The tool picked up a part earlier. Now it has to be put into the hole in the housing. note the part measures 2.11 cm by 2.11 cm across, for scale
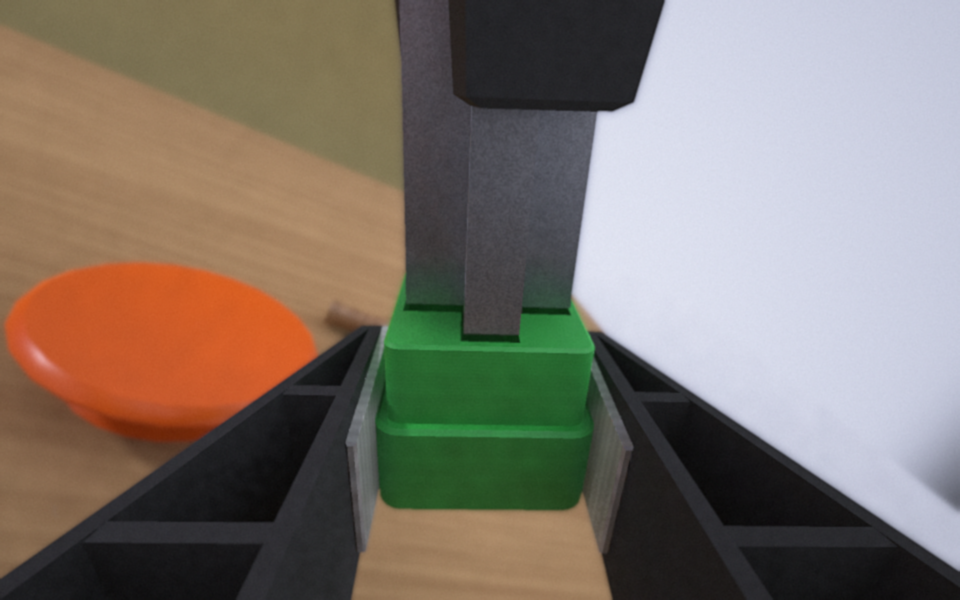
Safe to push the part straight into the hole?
Yes. It's lined up and straight, so guide it straight in.

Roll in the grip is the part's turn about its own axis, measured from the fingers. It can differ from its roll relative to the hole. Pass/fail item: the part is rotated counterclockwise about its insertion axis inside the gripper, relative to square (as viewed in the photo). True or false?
False

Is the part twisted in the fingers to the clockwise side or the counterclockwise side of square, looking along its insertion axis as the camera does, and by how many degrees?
the clockwise side, 17 degrees

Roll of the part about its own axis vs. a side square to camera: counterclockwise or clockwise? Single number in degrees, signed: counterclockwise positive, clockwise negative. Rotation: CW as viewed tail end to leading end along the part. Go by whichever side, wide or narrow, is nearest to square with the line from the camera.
4
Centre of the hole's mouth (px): [486, 301]
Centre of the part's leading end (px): [487, 295]
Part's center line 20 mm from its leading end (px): [496, 138]
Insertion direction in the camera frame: [-0.04, 0.90, 0.42]
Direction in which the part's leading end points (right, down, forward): [-0.05, 0.90, 0.42]
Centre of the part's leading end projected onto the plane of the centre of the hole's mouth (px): [487, 301]
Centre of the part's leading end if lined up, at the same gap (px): [487, 295]
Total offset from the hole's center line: 0.0001 m
